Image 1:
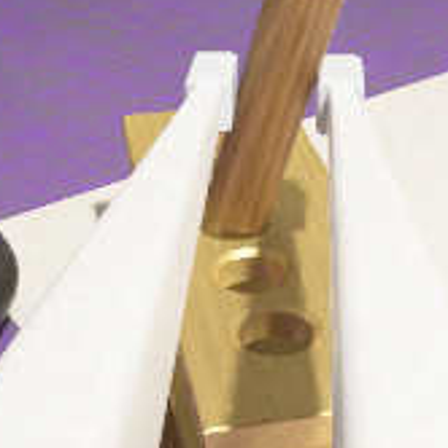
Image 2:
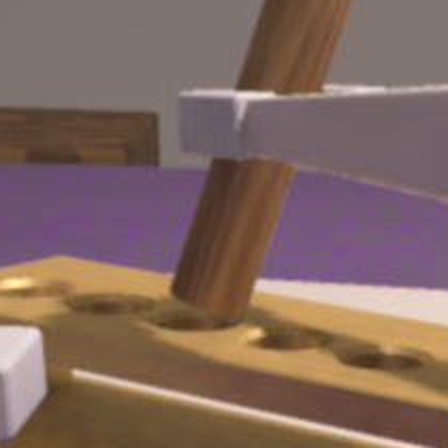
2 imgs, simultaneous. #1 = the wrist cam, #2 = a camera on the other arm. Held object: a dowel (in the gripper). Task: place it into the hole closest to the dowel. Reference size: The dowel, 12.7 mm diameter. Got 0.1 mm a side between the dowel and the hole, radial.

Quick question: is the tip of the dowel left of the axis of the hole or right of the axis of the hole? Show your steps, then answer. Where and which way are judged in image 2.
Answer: Tip at (207, 301), hole at (196, 320)
Gap along the axis ≈ 3.4 mm
Pushed straight in, it lands at (207, 322)
Its miss has a component of 11.6 px right
Scale that way ≈ 6.3 px/mm
Offset = 11.6 / 6.3 = 1.8 mm
Final answer: right
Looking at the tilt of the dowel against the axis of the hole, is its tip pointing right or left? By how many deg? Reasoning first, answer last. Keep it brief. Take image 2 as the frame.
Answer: Tip at (207, 301)
30 mm back along its center line: (266, 125)
If it were straight, that would be at (204, 113)
The difference has a component of 61.9 px right
At about 6.52 px/mm, that's 61.9 / 6.52 = 9.5 mm
Its top leans asin(9.5 / 30) = 18° that way, so its tip points left
Final answer: left, 18°
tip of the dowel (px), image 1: (237, 210)
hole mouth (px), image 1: (233, 220)
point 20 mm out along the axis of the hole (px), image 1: (232, 128)
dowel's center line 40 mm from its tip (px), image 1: (289, 42)
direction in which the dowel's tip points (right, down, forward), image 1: [-0.29, 0.76, 0.58]
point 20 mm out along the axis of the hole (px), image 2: (193, 197)
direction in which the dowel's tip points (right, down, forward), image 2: [-0.36, 0.90, 0.24]
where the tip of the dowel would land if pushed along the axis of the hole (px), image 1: (237, 225)
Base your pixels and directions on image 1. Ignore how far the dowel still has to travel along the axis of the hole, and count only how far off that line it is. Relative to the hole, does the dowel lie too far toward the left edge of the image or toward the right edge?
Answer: It lies too far toward the right edge.
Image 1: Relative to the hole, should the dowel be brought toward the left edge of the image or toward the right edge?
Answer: It should be brought toward the left edge.
